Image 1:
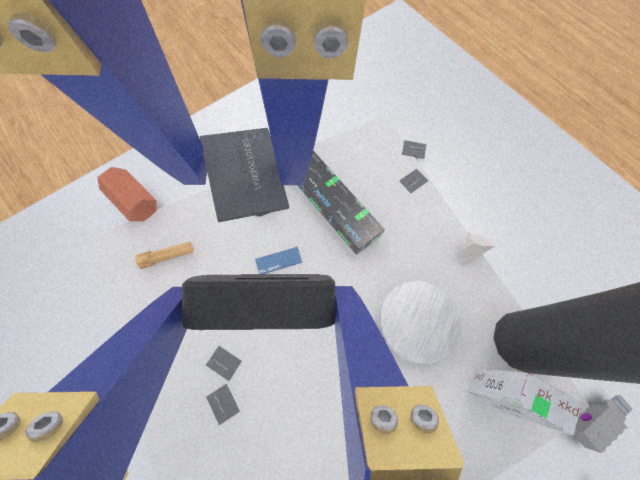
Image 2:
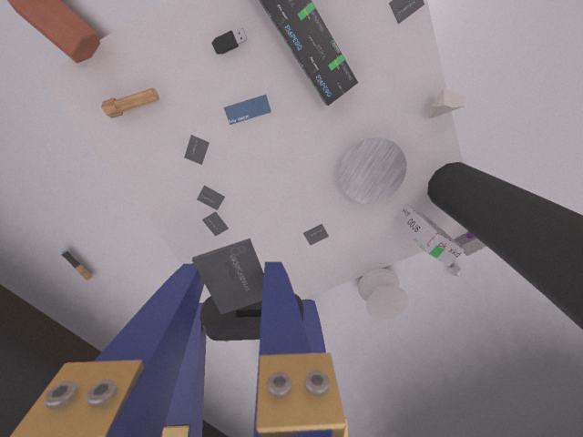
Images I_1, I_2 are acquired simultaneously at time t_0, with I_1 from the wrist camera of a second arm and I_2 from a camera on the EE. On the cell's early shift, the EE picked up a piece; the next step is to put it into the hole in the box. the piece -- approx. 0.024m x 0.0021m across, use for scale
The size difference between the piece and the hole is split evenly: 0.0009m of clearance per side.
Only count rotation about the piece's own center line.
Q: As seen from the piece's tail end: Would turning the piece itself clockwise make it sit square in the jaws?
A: Yes
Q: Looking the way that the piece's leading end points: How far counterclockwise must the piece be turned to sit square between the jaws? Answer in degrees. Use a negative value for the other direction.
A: -9
